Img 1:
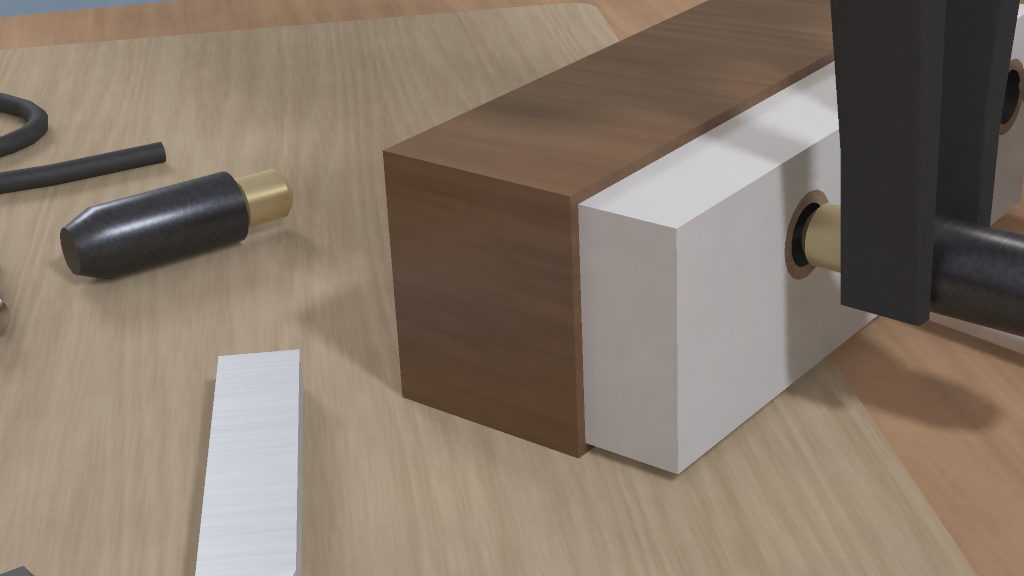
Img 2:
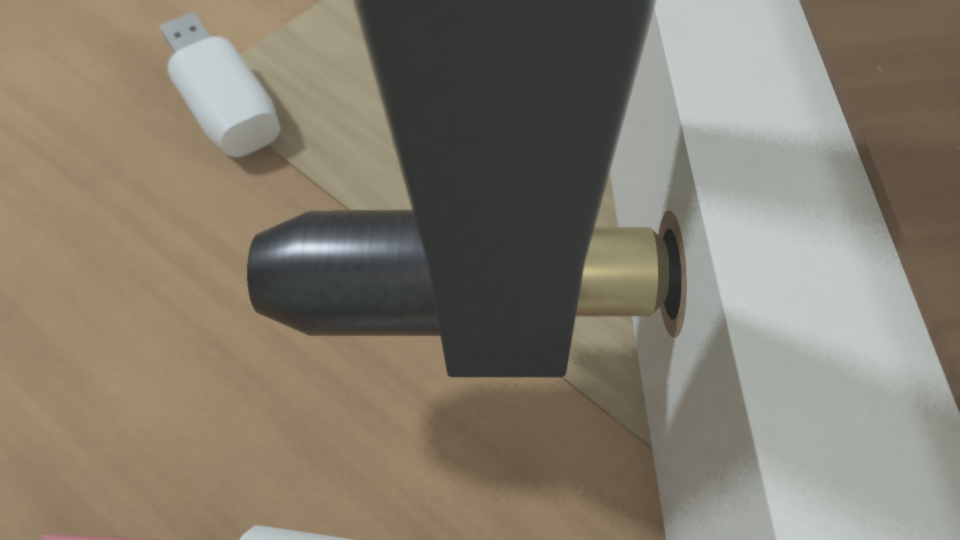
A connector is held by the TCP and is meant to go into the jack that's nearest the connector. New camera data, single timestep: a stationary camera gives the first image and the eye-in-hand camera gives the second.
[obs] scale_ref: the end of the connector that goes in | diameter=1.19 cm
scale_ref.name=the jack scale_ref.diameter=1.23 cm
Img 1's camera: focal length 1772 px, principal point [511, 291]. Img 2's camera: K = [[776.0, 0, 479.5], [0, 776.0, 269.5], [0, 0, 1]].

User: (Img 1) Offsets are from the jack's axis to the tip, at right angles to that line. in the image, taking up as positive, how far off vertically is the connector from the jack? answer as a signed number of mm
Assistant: +0.7 mm

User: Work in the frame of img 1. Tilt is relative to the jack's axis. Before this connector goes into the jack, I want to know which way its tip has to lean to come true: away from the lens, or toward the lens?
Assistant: Toward the lens

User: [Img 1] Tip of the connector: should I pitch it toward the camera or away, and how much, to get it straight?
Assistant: Toward, 2°
